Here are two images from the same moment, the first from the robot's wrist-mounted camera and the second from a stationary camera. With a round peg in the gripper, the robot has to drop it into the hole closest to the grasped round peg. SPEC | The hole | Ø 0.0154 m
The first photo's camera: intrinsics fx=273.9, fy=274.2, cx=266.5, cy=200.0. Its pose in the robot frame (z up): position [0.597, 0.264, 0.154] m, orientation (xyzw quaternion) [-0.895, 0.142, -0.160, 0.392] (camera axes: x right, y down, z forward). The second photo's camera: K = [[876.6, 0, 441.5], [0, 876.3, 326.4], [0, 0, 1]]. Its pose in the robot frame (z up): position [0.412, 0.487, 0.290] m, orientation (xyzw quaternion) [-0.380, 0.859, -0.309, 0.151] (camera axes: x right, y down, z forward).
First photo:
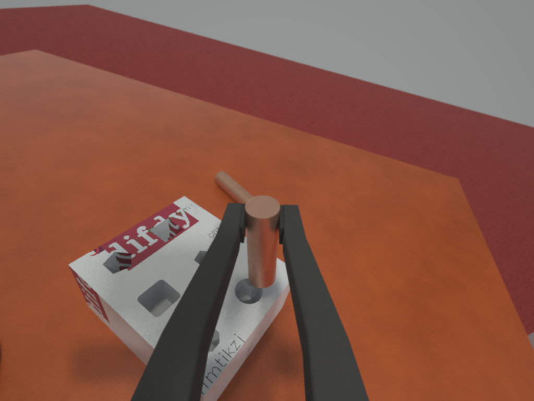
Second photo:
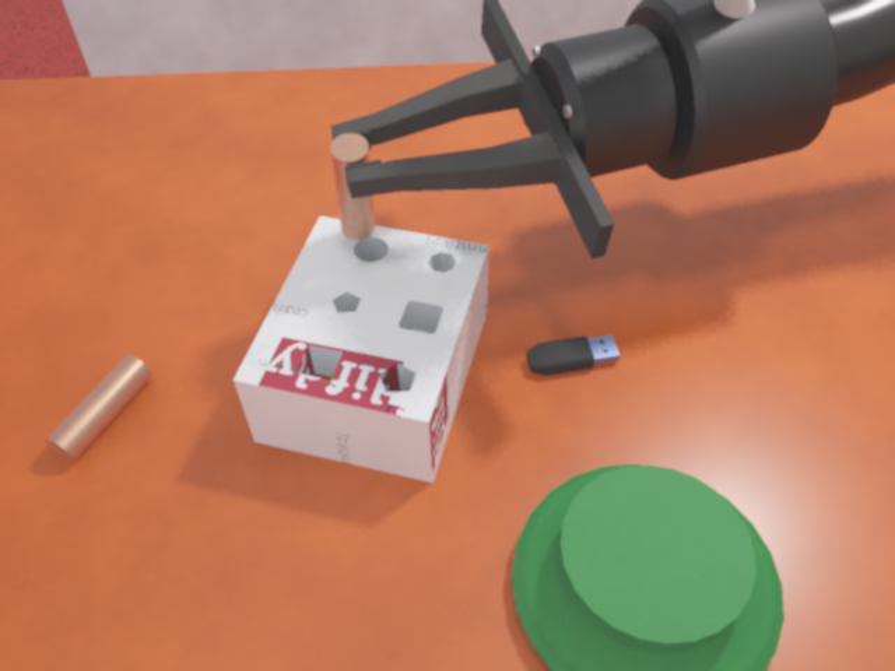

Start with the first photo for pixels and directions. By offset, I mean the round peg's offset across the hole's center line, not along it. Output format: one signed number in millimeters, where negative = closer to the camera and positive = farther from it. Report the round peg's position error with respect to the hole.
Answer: 4.6
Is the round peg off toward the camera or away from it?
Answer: away
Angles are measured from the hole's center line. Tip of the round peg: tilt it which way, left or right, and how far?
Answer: 9.1° to the left
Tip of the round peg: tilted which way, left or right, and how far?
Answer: 9.1° to the right
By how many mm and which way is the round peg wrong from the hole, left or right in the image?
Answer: 4.9 mm right
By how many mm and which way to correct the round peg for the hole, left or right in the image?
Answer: 4.9 mm left
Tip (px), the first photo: (262,276)
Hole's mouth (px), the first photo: (248,290)
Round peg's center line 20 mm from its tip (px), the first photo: (262,252)
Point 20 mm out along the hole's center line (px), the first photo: (254,269)
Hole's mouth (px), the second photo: (371,249)
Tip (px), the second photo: (357,226)
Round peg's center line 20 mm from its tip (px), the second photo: (354,197)
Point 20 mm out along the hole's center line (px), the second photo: (367,215)
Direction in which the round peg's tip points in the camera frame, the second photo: [-0.02, 0.52, 0.85]
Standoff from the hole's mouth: 9.6 mm
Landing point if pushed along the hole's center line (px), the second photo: (359,242)
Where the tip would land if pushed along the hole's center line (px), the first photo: (259,286)
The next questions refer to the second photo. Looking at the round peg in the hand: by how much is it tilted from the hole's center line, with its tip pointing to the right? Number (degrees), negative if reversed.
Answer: -1.2
